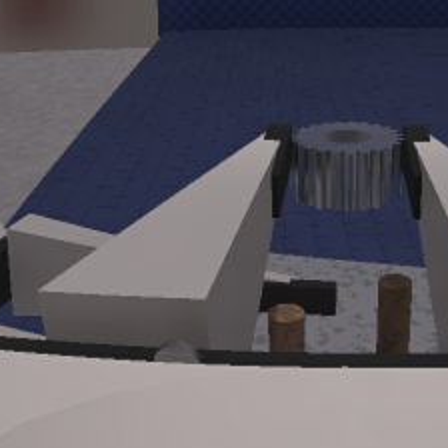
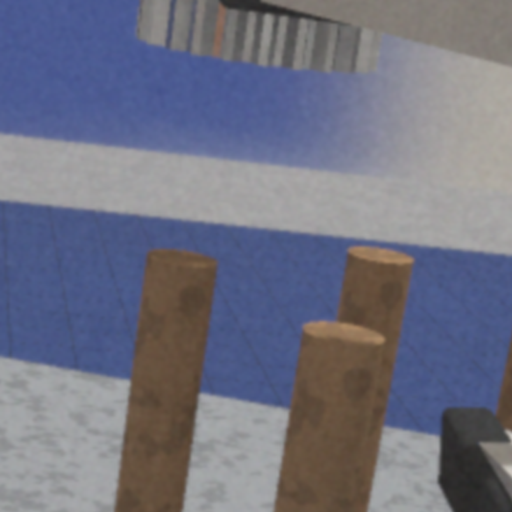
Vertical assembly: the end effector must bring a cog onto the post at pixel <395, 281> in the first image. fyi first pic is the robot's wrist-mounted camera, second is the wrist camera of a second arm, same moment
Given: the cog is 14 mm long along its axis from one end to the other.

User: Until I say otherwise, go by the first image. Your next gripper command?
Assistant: Shift the cog 12.4 mm right and 4.9 mm to the far side. Then push it straight on.
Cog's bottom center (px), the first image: [347, 191]
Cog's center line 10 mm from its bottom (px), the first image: [347, 151]
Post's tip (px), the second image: [182, 257]
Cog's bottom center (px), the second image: [255, 52]
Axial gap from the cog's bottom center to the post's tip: 26.3 mm
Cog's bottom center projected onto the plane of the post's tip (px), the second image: [222, 287]
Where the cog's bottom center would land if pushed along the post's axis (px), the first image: [346, 289]
